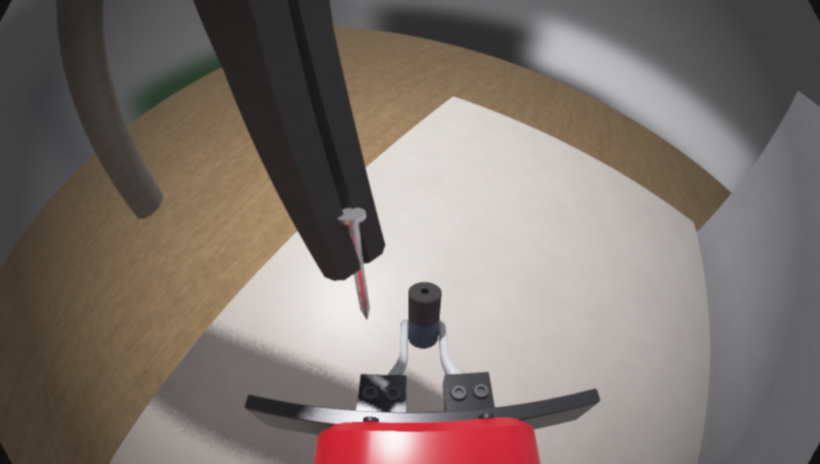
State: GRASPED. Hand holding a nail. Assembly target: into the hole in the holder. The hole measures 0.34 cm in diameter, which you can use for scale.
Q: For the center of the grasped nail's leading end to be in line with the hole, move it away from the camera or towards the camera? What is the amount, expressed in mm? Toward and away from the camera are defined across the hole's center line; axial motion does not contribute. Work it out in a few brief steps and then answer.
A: Leading end at [366, 319], hole at [424, 291]
Gap along the axis ≈ 9.2 mm
Pushed straight in, it lands at [369, 340]
Its miss has a component of 48.4 px towards the camera
Scale that way ≈ 1.96 px/mm
Offset = 48.4 / 1.96 = 24.7 mm
Answer: 24.7 mm away
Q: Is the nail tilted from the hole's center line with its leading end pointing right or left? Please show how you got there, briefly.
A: Leading end at [366, 319]
30 mm back along its center line: [352, 227]
If it were straight, that would be at [356, 224]
The difference has a component of 3.7 px left
At about 4.26 px/mm, that's 3.7 / 4.26 = 0.9 mm
Its tail end leans asin(0.9 / 30) = 2° that way, so its leading end points right
Answer: right
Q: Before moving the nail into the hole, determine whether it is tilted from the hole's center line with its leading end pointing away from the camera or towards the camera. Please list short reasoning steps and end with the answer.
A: If it were straight, the nail would be seen about 47° from end-on
It's seen about 45° from end-on
Its tail end leans 47 - 45 = 2° towards the camera, so its leading end points away from the camera
Answer: away
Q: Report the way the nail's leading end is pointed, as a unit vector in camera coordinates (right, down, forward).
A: [0.03, 0.88, 0.48]
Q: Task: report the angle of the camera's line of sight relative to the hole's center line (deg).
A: 52
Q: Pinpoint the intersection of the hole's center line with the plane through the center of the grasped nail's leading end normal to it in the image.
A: [425, 270]
